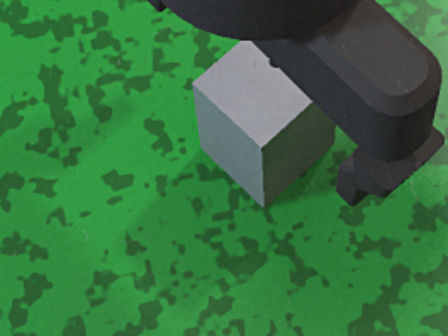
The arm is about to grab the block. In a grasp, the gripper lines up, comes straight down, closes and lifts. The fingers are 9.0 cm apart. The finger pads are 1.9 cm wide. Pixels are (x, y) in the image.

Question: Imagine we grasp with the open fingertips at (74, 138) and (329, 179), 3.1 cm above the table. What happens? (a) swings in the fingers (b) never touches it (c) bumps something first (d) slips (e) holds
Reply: d
